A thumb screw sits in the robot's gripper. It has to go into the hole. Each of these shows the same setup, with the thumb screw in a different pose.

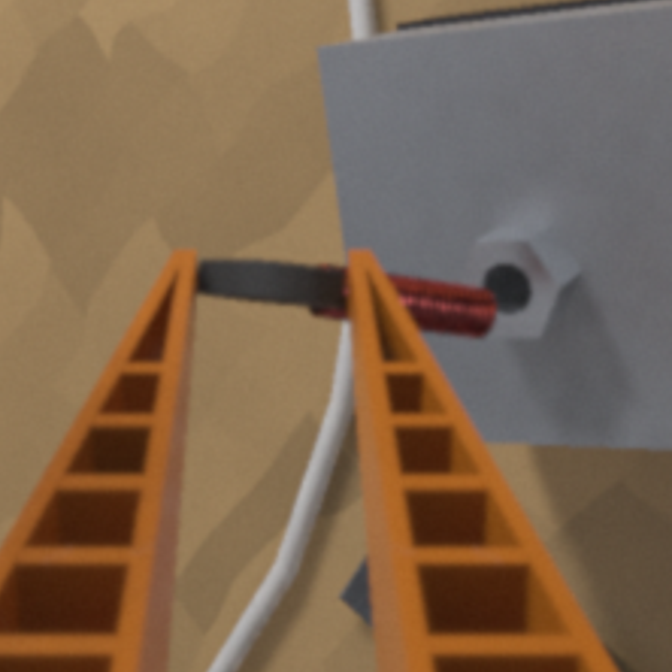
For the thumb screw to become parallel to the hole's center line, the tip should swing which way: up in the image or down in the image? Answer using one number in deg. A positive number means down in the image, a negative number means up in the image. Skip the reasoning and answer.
-14.5
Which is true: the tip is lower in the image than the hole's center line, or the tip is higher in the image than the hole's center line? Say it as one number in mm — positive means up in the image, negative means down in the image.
0
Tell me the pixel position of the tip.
(481,313)
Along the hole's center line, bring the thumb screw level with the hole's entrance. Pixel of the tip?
(519,286)

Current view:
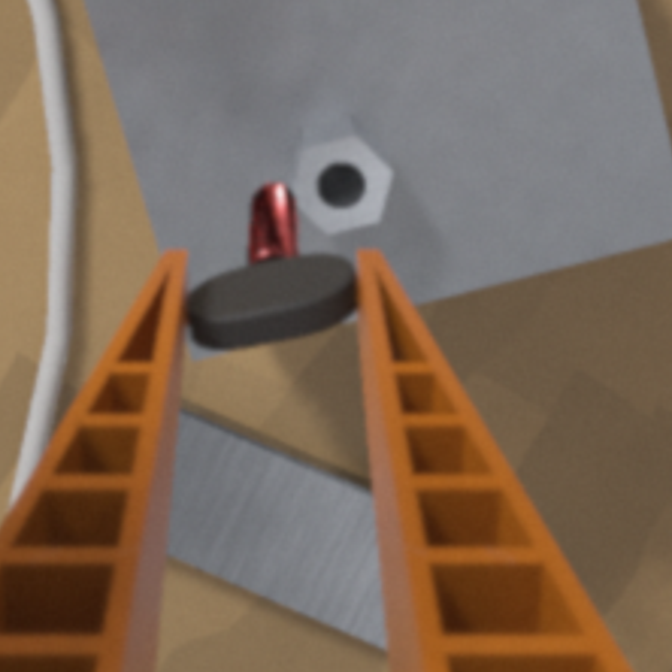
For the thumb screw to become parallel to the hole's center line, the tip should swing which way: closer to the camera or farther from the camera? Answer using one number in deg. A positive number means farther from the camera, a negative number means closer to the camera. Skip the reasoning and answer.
0.0
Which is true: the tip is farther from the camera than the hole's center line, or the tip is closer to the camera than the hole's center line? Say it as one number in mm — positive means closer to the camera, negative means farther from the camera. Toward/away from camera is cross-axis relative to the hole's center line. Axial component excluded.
0
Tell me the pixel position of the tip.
(273,204)
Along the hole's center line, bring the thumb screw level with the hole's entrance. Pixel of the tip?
(273,190)

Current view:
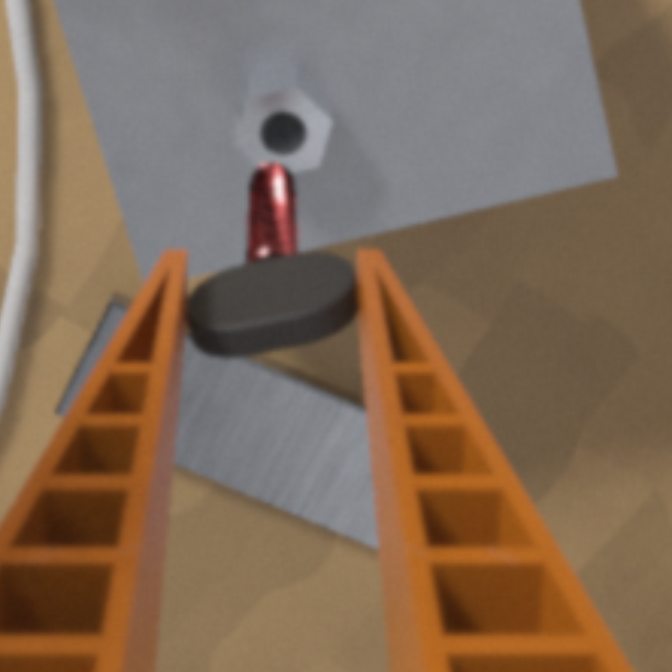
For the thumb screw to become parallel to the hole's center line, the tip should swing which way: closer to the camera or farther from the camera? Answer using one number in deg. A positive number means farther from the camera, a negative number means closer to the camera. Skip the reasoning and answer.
0.2
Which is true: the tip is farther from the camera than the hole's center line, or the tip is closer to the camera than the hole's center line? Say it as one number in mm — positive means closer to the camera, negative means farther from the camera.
0
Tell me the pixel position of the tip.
(272,183)
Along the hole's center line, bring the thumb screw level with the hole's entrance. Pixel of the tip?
(272,132)

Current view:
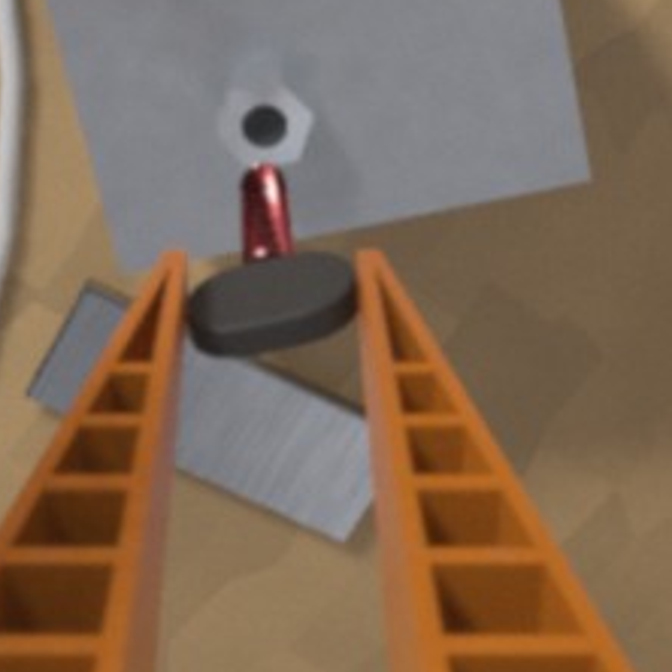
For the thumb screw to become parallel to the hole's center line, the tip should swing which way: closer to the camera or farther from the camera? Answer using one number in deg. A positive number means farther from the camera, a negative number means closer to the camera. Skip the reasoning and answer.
-0.2
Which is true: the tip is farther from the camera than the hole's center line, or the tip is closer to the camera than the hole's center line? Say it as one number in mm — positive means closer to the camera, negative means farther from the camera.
0
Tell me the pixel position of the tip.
(262,183)
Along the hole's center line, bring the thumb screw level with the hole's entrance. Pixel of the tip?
(263,125)

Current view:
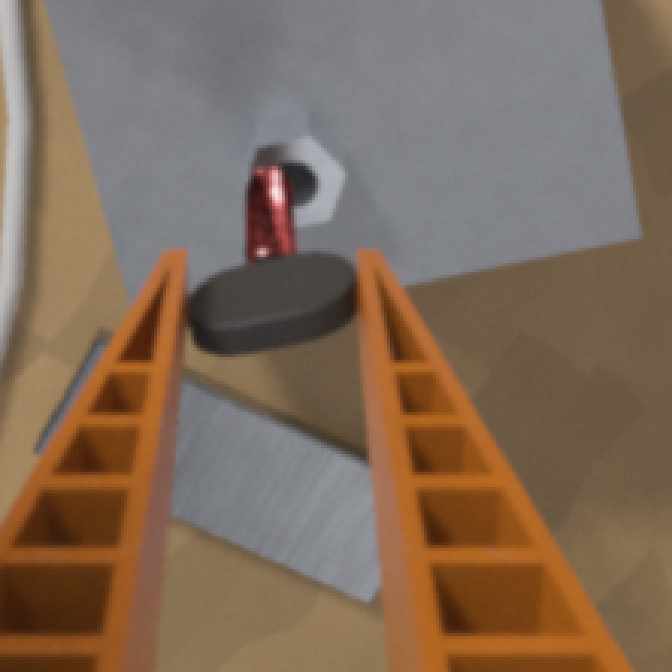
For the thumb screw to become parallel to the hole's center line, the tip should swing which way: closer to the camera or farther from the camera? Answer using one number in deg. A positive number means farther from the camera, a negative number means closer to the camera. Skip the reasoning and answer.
-1.6
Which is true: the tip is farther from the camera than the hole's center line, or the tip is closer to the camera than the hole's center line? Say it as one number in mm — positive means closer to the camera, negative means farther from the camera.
1
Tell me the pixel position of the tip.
(268,188)
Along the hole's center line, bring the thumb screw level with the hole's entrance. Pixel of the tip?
(268,174)

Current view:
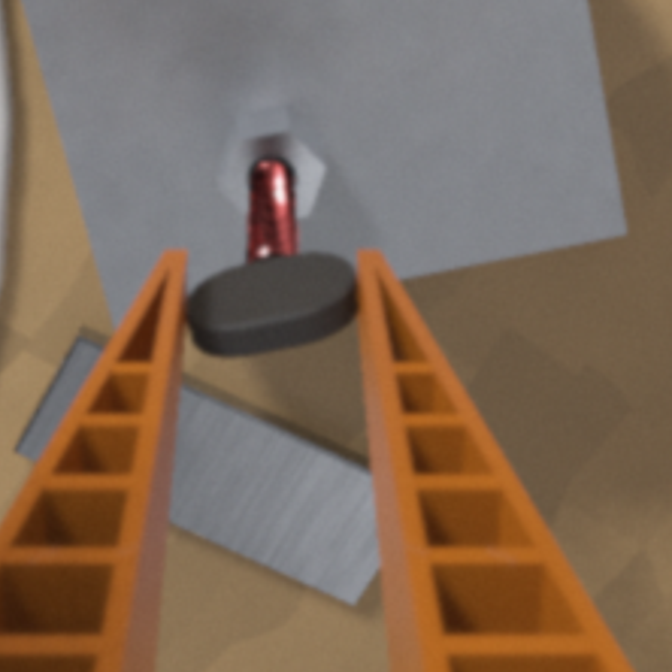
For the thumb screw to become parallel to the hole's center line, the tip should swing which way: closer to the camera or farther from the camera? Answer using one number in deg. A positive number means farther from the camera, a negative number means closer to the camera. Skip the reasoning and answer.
0.0
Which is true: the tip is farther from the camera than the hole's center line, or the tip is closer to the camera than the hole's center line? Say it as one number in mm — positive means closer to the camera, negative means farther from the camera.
0
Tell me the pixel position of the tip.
(272,183)
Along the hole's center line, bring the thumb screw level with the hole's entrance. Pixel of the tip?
(272,178)

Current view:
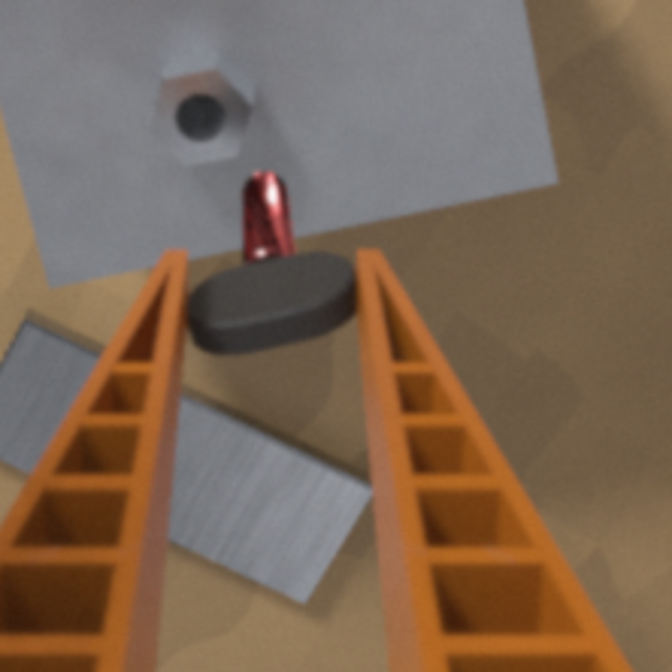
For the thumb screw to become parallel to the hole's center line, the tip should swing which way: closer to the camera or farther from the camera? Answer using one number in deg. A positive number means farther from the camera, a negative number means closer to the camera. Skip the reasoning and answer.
0.7
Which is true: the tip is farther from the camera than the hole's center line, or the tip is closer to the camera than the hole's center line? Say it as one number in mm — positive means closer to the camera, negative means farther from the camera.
-8
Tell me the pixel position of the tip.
(264,192)
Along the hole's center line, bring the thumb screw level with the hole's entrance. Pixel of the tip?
(264,180)

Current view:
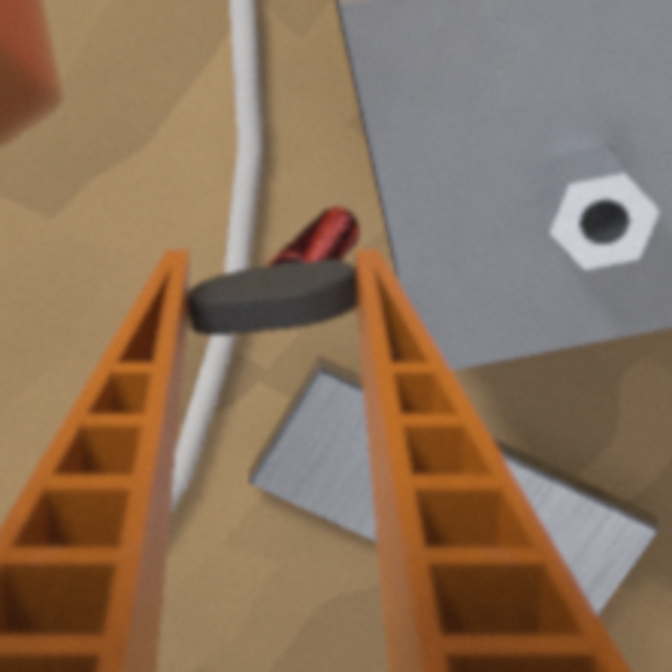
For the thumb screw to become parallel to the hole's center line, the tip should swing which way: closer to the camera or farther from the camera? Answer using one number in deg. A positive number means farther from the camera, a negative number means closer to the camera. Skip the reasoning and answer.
-16.9
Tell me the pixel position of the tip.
(338,228)
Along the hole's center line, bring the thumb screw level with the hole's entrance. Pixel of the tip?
(337,224)
